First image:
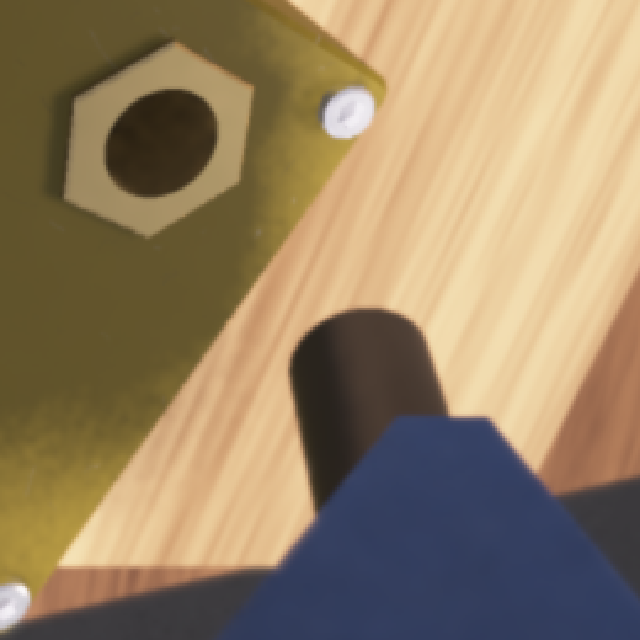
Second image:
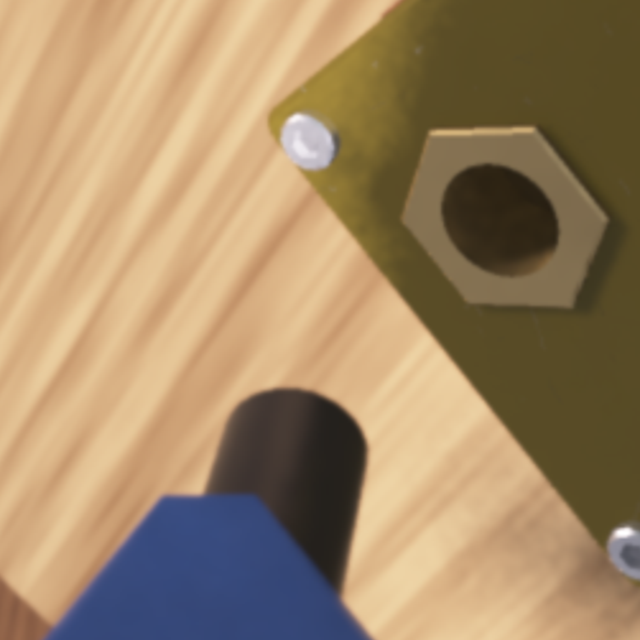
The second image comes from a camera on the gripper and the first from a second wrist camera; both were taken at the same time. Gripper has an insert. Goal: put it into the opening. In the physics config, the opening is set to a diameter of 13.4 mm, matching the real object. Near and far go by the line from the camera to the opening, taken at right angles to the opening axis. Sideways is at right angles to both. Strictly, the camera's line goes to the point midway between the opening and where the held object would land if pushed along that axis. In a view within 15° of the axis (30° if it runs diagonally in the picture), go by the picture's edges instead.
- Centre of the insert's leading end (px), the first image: (359, 365)
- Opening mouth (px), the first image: (162, 143)
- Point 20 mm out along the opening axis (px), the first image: (241, 231)
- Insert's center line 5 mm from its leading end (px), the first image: (369, 402)
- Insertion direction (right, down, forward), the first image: [-0.53, -0.42, 0.74]
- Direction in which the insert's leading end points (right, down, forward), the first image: [-0.20, -0.49, 0.85]
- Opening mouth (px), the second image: (499, 221)
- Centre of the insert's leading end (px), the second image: (295, 448)
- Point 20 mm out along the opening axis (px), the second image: (417, 310)
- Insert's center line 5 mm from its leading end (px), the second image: (285, 485)
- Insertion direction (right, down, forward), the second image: [0.53, -0.41, 0.74]
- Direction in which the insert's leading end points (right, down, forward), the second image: [0.20, -0.47, 0.86]
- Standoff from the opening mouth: 44.5 mm
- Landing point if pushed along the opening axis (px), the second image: (501, 221)
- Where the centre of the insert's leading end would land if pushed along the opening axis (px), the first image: (160, 144)
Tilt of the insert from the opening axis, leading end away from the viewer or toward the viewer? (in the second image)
Away
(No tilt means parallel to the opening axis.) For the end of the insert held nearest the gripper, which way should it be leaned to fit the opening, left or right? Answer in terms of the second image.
left
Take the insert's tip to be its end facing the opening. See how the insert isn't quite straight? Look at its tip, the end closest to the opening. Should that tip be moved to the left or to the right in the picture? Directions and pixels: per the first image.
Left
